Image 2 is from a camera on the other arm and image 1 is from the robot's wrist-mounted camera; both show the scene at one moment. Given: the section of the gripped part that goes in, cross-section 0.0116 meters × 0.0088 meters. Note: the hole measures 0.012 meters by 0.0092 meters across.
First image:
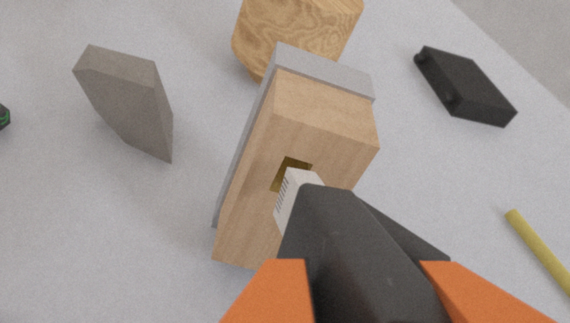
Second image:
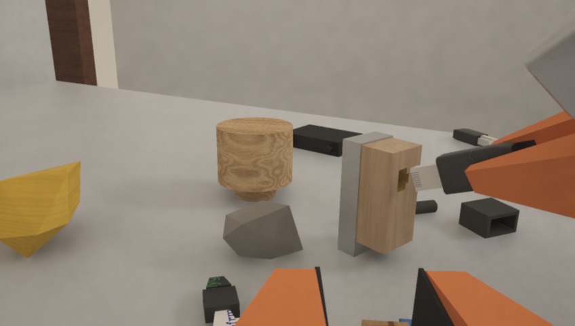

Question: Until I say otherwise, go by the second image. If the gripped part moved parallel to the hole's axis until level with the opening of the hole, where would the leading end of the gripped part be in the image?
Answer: (402, 174)
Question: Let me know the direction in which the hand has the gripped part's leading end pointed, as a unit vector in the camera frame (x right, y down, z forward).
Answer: [-0.72, 0.17, 0.67]
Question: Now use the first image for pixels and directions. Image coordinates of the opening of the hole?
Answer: (290, 177)
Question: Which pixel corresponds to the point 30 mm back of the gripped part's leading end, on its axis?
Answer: (341, 276)
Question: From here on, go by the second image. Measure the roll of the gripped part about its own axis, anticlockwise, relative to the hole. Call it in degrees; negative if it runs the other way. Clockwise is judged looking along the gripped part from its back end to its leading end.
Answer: +2
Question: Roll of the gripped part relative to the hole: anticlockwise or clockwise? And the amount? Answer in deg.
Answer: Anticlockwise, 2 degrees
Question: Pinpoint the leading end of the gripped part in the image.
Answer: (415, 178)
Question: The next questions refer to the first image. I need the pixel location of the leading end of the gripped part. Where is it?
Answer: (293, 192)
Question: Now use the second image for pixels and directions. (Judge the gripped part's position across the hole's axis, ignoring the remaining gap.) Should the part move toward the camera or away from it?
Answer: away
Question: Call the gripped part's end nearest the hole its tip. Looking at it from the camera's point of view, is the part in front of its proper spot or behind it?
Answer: front
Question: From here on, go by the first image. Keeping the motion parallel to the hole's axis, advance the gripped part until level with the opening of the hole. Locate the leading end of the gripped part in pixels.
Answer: (294, 168)
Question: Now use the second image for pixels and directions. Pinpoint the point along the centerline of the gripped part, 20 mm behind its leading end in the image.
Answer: (454, 172)
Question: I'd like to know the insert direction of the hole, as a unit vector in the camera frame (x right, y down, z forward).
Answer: [-0.66, -0.24, 0.71]
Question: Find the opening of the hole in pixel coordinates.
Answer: (402, 180)
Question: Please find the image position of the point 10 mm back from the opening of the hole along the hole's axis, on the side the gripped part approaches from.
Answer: (418, 185)
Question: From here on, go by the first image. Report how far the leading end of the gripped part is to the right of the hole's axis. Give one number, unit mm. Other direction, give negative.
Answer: +1
